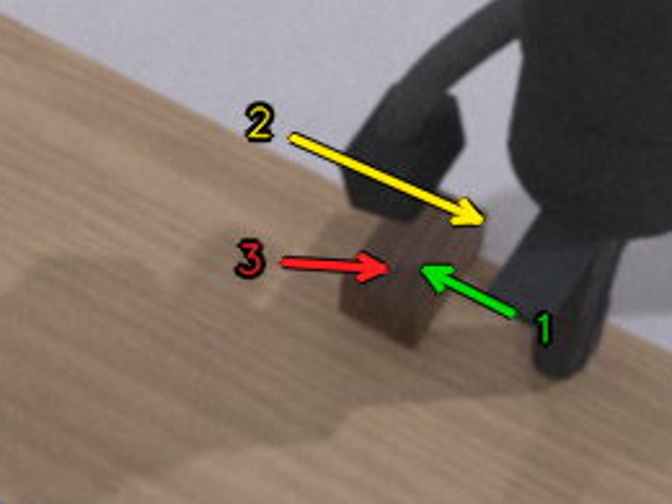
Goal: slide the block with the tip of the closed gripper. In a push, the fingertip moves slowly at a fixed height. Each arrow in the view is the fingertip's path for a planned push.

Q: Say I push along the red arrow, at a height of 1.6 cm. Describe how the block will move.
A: It slides, and turns counterclockwise by about 20° (seen from above).

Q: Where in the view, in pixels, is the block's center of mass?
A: (413, 261)

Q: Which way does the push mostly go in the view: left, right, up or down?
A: right

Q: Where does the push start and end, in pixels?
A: From (284, 262) to (381, 268)
